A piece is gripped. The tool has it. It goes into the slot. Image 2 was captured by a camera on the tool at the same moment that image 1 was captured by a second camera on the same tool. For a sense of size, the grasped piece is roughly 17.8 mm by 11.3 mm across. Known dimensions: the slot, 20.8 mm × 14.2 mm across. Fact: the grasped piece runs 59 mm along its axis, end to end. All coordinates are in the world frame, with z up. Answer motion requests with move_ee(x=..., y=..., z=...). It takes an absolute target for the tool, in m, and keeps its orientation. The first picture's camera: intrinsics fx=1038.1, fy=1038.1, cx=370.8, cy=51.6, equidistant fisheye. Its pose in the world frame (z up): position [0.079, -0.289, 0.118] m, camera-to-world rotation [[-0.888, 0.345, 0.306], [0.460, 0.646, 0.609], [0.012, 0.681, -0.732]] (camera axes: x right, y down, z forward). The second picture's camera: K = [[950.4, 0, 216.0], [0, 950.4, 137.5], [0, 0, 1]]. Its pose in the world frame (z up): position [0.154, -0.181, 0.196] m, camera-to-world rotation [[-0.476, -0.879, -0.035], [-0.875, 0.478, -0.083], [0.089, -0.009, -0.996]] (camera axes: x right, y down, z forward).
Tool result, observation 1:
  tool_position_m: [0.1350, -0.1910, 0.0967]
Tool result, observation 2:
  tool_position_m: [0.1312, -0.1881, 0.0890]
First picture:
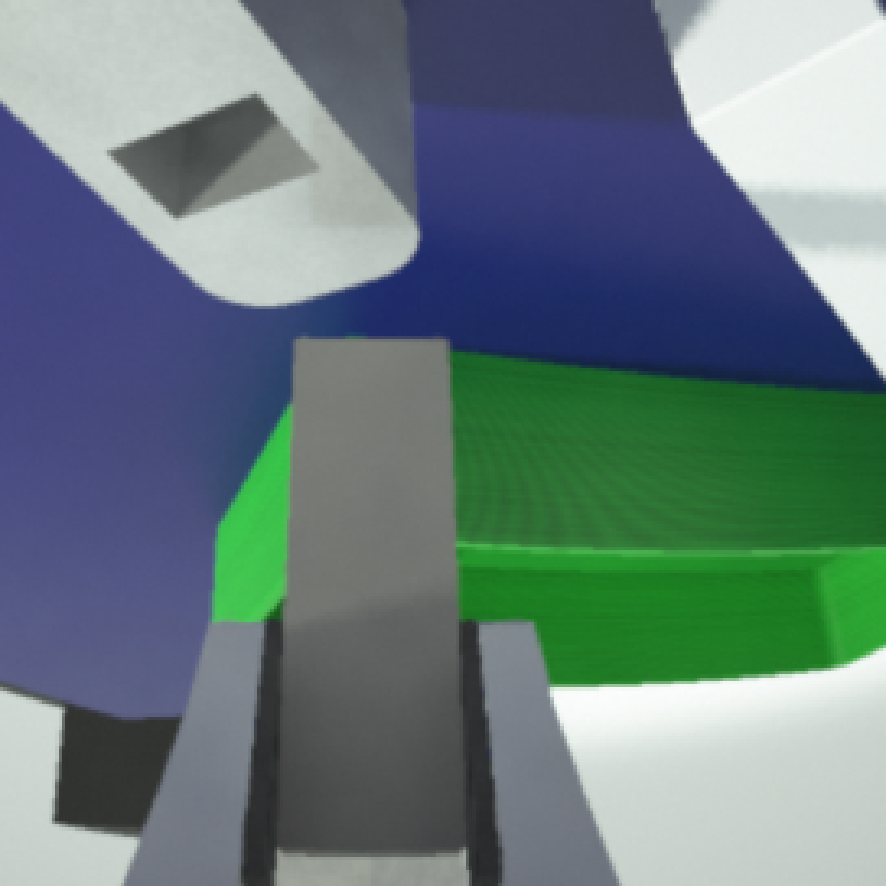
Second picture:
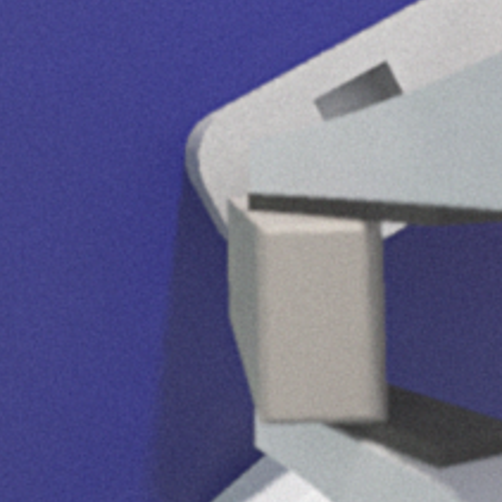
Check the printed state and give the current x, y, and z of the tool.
[0.1312, -0.1881, 0.0890]
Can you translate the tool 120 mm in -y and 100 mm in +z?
move_ee(x=0.1312, y=-0.3081, z=0.1890)
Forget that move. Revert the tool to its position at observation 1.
move_ee(x=0.1350, y=-0.1910, z=0.0967)
